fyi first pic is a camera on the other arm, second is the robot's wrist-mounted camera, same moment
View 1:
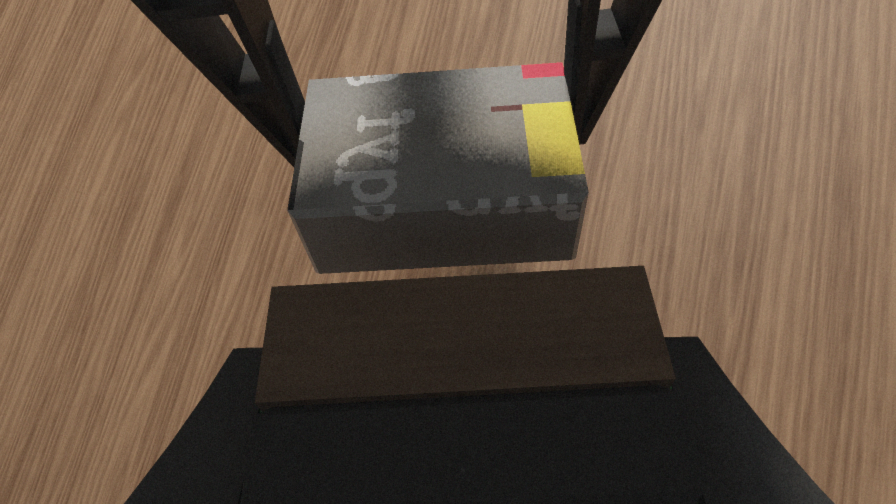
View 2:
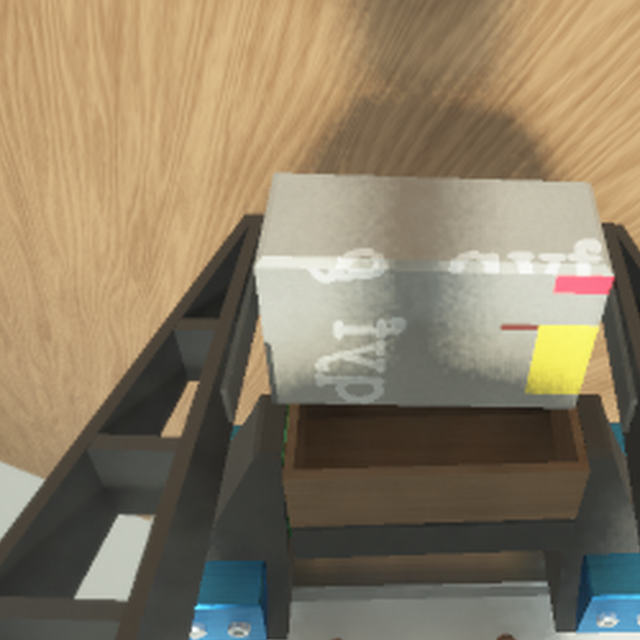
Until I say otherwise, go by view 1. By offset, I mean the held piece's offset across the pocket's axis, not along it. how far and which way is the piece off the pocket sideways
2 mm left

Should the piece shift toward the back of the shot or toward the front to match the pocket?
Toward the front
